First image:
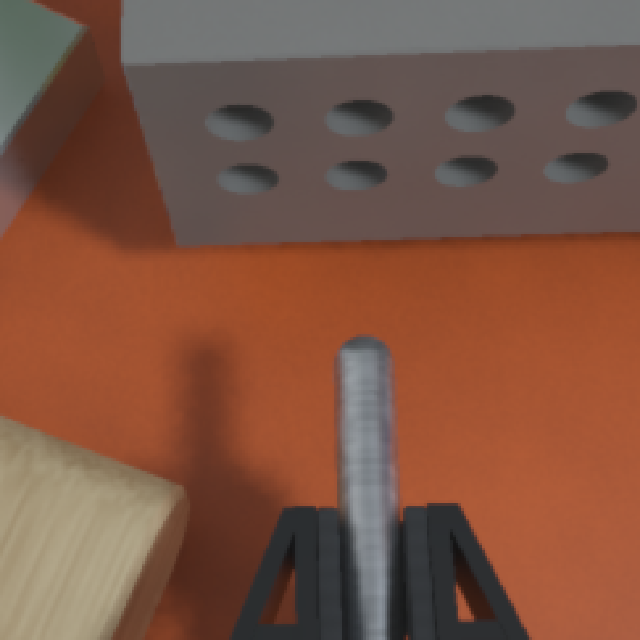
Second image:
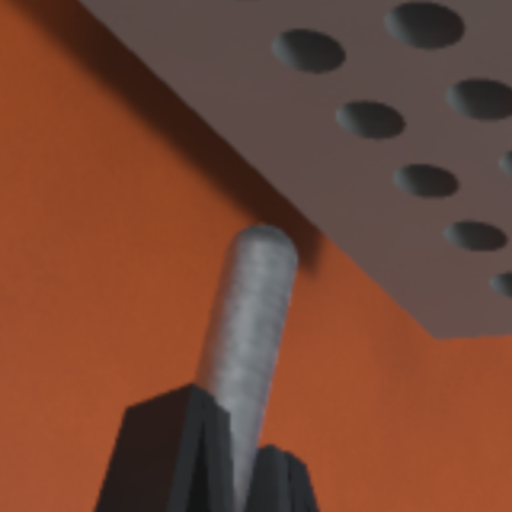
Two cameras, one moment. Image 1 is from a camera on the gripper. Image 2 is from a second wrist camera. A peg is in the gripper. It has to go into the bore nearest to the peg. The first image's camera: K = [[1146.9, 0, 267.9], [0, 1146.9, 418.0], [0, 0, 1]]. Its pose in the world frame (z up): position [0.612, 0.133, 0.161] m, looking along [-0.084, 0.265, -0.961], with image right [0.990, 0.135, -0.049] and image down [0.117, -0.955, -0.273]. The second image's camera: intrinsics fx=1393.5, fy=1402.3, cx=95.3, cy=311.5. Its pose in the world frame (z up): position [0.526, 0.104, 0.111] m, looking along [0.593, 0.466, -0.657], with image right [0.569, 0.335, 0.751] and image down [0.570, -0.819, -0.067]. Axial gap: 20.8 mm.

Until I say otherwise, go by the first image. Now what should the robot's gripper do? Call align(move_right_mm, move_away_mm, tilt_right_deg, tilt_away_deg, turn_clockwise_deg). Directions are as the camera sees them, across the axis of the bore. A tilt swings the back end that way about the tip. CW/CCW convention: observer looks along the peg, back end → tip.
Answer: align(-0.1, -0.1, 0, 0, 0)
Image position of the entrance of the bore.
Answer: [356, 175]
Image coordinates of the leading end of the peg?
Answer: [363, 337]
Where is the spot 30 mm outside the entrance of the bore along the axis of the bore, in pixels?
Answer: [365, 413]
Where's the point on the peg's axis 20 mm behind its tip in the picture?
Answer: [369, 506]
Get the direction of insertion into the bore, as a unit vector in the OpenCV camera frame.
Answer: [-0.01, -0.96, 0.27]
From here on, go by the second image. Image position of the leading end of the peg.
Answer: [267, 229]
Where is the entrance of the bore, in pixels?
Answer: [308, 51]
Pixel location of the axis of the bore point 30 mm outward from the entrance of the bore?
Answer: [248, 315]
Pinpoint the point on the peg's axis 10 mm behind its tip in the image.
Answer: [246, 322]
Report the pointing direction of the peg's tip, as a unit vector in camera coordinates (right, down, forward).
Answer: [0.25, -0.89, 0.37]
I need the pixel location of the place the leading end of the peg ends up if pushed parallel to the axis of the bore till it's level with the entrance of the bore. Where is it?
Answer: [308, 52]
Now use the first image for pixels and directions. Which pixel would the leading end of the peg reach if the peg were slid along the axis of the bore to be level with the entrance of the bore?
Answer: [357, 176]
